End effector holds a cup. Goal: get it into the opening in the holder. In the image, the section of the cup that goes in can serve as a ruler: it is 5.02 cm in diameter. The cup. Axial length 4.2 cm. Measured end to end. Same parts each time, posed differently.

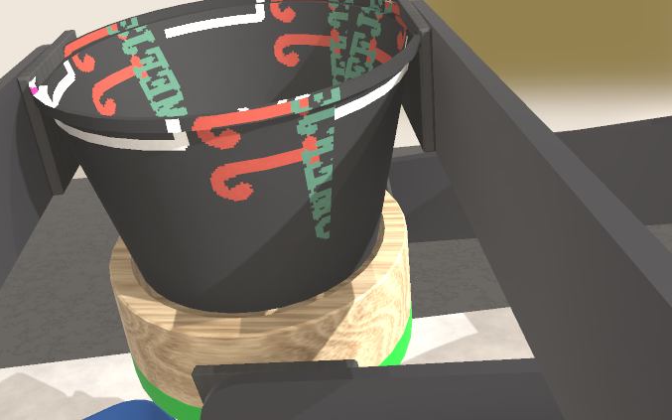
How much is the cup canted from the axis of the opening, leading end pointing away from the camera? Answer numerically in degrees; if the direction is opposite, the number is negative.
-0.1
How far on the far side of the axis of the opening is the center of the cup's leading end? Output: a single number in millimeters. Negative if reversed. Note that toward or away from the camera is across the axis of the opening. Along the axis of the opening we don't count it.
0
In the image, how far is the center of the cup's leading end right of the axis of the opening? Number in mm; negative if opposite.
0
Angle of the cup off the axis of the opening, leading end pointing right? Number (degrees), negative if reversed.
0.0

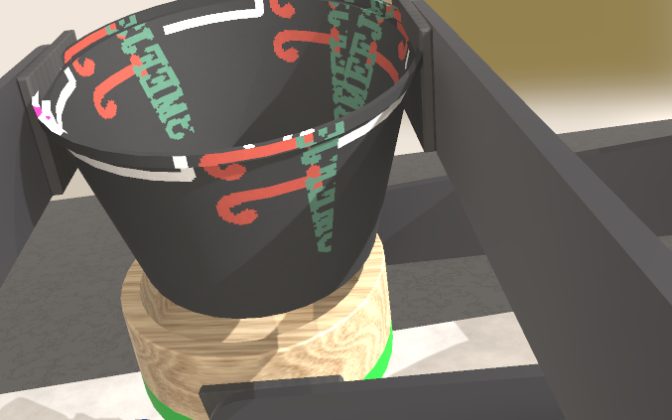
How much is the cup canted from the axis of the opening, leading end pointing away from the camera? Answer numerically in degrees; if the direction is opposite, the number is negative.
6.6
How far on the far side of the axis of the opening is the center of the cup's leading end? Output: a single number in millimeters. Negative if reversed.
-9
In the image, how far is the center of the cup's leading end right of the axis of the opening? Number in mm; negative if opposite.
3
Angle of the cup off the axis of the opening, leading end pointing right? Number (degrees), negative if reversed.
-0.6

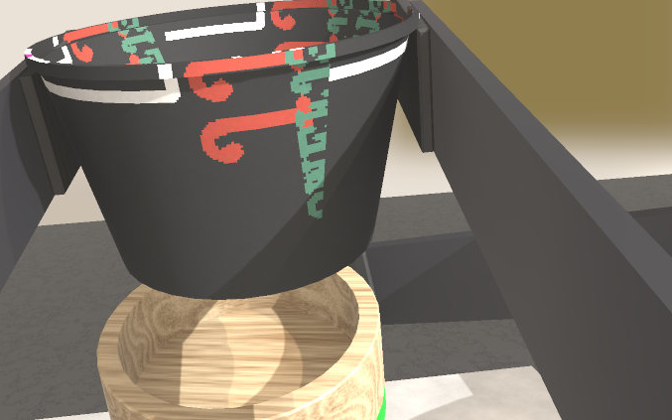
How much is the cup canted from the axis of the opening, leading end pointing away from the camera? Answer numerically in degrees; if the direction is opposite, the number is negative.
-3.9
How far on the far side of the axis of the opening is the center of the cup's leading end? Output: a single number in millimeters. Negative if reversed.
-6
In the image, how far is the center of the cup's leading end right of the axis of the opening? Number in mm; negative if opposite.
5
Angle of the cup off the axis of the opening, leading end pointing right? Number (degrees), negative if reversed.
-1.4

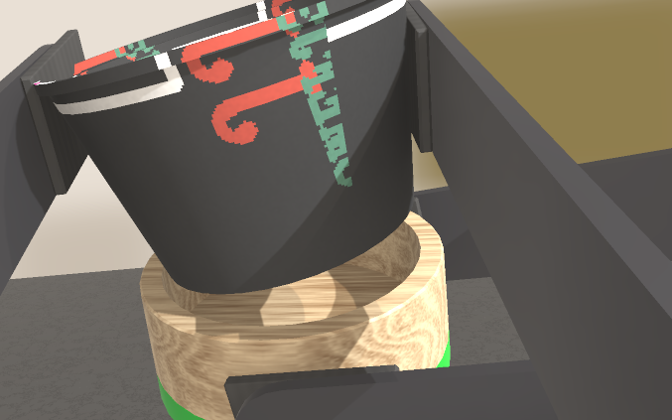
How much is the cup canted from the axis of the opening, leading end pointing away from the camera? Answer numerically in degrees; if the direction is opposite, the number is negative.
-3.0
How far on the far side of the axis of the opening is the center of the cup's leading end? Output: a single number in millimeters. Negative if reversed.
-3
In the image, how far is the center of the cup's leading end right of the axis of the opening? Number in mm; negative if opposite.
1
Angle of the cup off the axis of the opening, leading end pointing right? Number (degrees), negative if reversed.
10.0

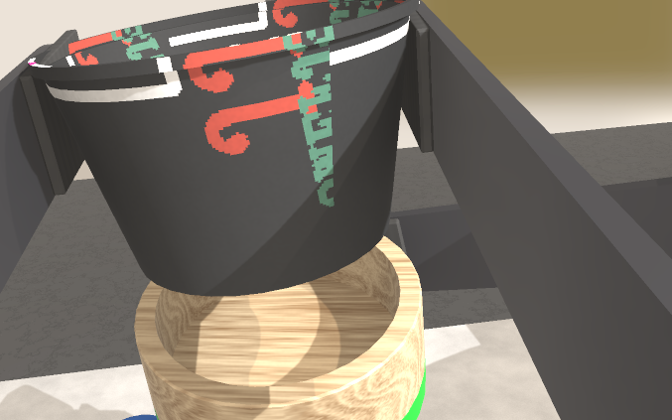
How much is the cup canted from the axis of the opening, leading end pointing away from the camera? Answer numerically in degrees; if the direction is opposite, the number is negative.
-9.6
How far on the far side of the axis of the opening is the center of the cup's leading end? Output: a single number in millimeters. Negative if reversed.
-4
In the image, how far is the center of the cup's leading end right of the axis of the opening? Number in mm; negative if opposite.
-1
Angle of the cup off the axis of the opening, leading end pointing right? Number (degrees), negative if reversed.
1.5

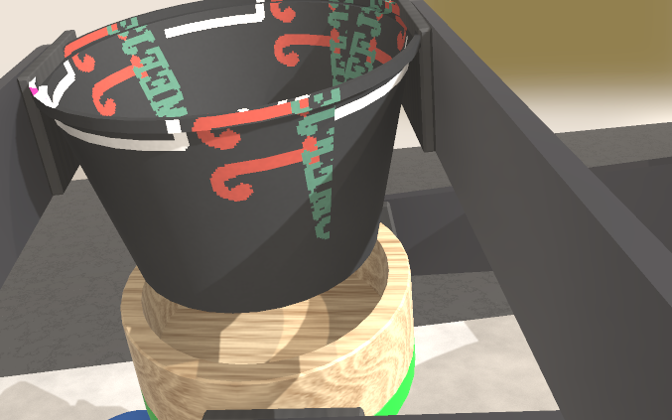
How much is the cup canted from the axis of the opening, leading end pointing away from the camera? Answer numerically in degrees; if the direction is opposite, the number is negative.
0.0
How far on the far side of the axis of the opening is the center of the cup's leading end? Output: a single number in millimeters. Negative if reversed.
0
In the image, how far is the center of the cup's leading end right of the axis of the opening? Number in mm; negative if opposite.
0
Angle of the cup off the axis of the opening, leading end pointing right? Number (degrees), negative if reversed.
0.0

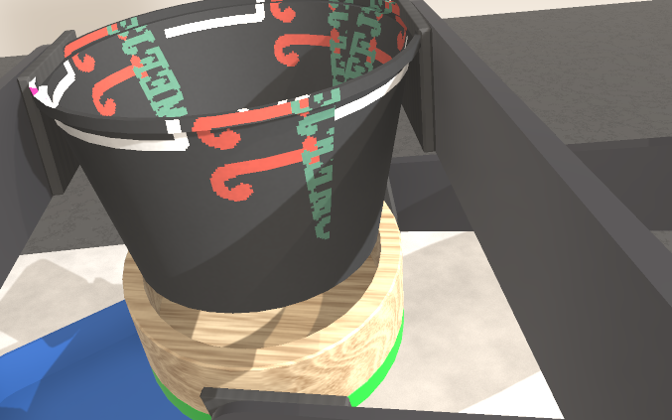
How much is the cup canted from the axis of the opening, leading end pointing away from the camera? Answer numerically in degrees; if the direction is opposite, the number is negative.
-11.0
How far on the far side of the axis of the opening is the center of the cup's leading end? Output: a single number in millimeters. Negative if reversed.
-4
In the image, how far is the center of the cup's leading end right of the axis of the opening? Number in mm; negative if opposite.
0
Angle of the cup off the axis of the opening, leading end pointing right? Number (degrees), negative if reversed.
-1.6

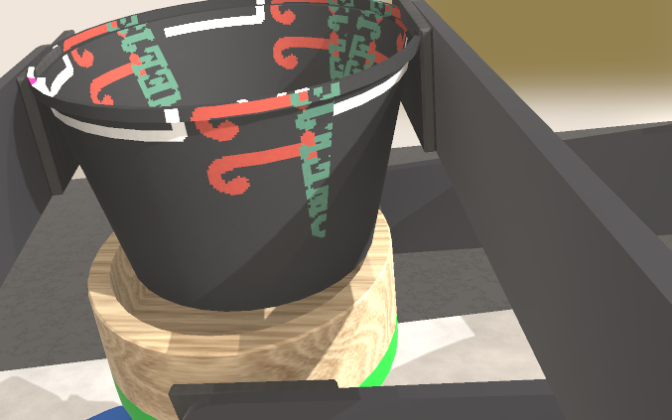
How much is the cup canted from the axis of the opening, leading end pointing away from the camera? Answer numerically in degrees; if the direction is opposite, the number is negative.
-1.3
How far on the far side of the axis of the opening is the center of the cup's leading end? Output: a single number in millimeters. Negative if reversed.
2
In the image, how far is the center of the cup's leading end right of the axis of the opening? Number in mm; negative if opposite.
3
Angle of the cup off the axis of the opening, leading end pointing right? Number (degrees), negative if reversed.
-1.7
